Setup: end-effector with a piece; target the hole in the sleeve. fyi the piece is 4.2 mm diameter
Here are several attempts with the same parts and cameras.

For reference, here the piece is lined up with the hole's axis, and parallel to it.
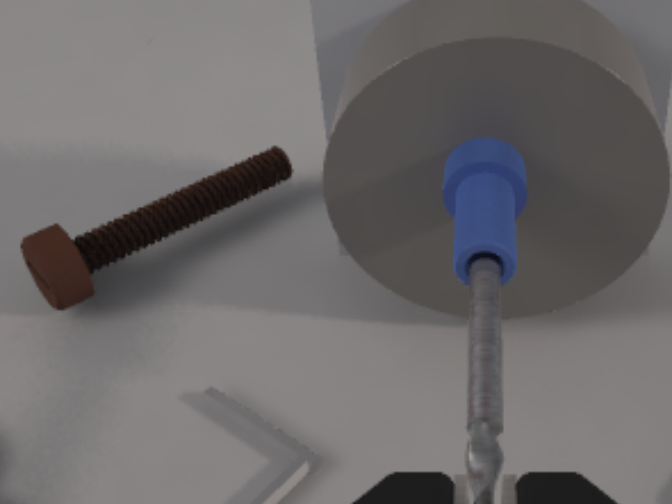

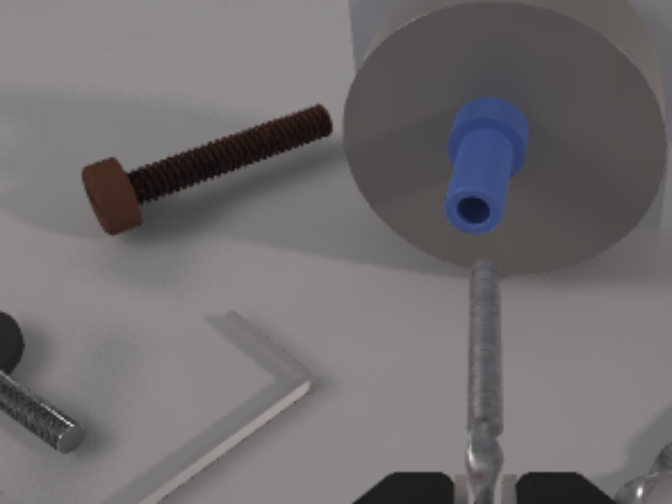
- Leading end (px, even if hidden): (485, 268)

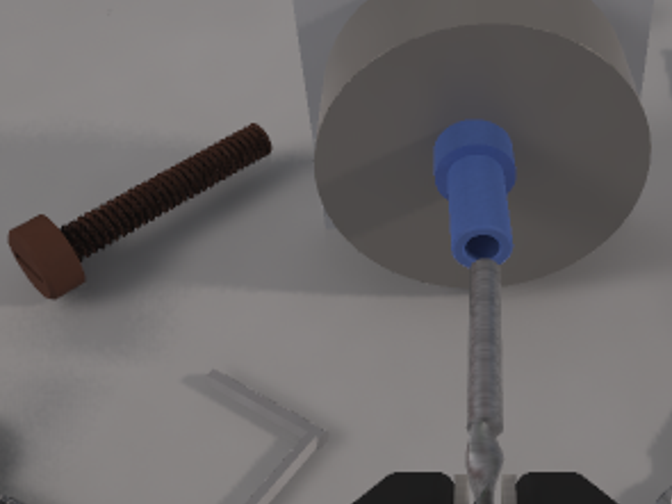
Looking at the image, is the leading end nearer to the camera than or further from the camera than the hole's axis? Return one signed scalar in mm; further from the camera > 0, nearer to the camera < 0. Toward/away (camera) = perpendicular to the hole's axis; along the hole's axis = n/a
-1.6
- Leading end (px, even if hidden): (485, 268)

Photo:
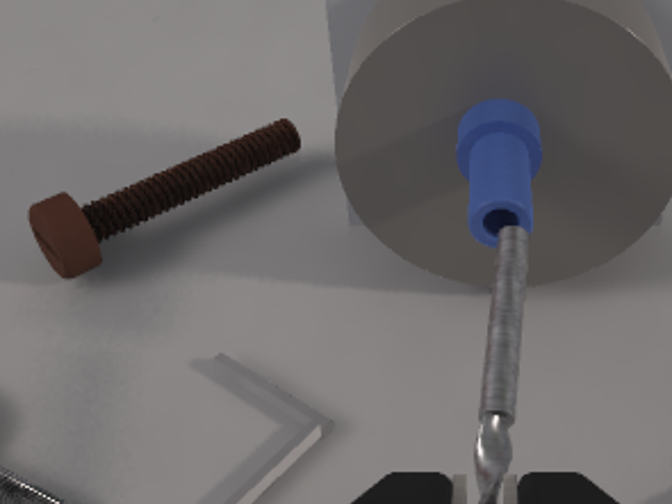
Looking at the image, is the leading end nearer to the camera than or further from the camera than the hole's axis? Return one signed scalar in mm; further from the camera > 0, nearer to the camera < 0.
-0.8
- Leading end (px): (513, 233)

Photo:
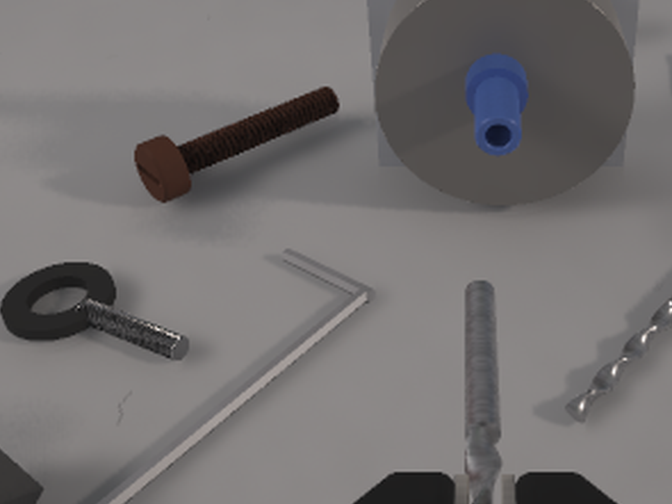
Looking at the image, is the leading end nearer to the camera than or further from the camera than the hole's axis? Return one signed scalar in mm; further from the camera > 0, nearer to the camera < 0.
-5.7
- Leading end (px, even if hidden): (479, 290)
